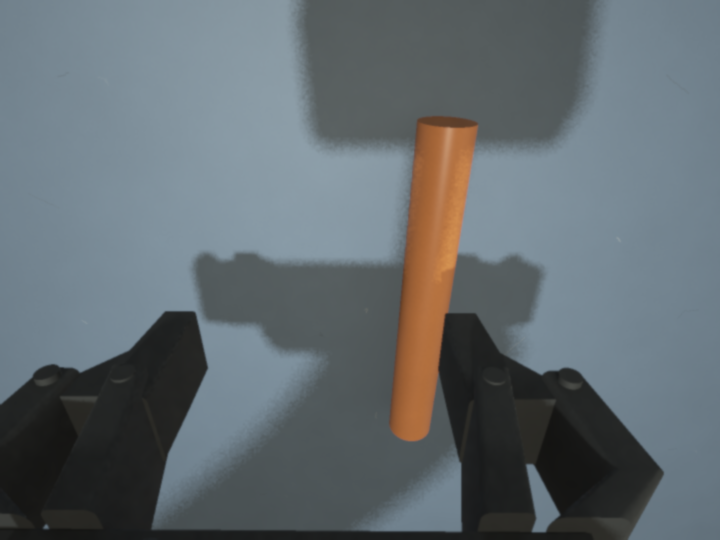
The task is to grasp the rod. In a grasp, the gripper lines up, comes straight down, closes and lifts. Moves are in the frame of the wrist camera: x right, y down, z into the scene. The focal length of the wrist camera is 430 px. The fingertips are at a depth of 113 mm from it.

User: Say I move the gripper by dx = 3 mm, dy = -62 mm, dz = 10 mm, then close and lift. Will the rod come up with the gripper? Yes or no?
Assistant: No

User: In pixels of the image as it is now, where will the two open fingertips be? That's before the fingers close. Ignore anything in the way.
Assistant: (224, 119) and (443, 121)

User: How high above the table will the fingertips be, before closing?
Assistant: 7 mm

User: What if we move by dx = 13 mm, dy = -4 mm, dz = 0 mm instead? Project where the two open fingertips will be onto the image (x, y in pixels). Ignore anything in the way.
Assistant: (252, 325) and (491, 327)

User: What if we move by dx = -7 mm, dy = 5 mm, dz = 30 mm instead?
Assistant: (214, 342) and (403, 343)
